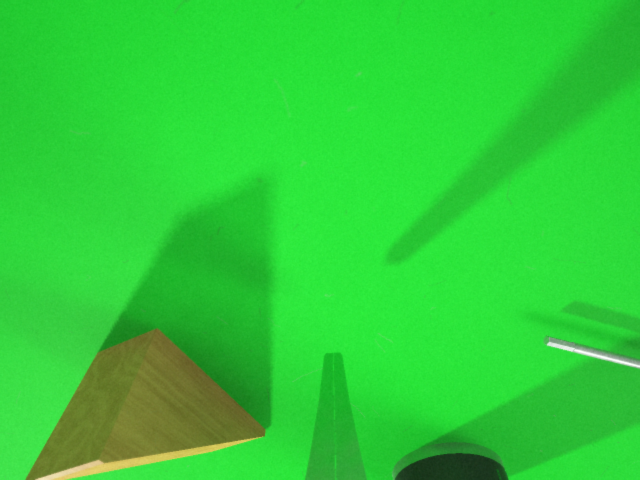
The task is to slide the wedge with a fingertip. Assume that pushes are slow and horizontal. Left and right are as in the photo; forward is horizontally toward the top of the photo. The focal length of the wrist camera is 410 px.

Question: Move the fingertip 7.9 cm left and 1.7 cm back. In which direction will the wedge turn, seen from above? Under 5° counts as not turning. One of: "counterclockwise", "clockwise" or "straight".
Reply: counterclockwise

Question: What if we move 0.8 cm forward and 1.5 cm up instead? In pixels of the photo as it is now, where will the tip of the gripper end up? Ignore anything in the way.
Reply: (334, 384)

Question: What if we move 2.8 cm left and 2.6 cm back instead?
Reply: (248, 405)

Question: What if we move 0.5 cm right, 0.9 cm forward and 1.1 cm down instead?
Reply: (348, 309)

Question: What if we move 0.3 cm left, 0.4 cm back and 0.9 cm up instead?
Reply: (322, 390)

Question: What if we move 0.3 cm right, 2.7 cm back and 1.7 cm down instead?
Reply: (338, 368)
